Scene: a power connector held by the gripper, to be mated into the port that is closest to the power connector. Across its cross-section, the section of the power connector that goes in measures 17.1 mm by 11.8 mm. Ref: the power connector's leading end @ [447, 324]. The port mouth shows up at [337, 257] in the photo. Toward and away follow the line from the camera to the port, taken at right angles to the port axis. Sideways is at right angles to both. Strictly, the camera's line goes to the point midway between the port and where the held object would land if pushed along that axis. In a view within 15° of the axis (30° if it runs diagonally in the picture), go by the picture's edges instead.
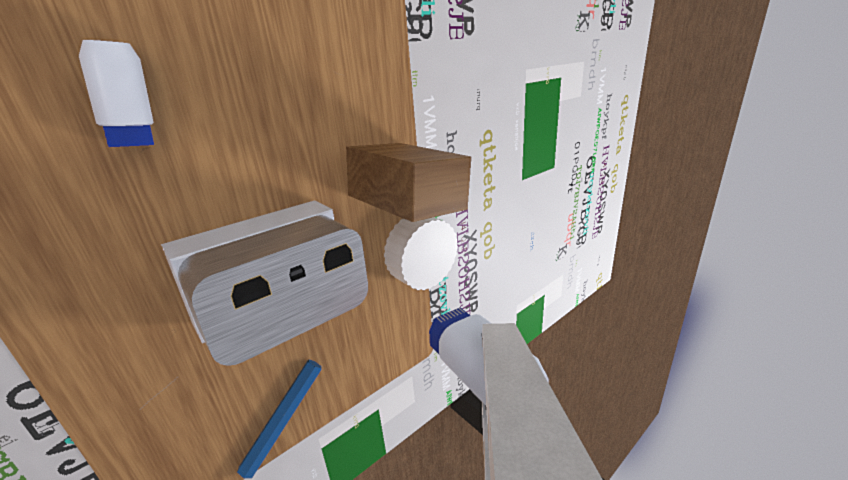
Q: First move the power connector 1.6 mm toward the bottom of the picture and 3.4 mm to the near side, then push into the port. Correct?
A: Not yet. That move goes the wrong way. Swing the power connector's back end 7° toward the top of the picture and 5° to the far side, pivoting on its tip. Shift the power connector 1.6 mm toward the bottom of the picture and 3.4 mm to the far side. Then guide it straight in.
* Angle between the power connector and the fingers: 33°
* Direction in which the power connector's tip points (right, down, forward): [-0.53, -0.34, 0.78]
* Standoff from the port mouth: 90.0 mm
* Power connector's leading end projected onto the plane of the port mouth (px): [335, 251]
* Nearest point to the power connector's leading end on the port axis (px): [449, 330]
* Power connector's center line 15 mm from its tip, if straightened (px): [476, 343]
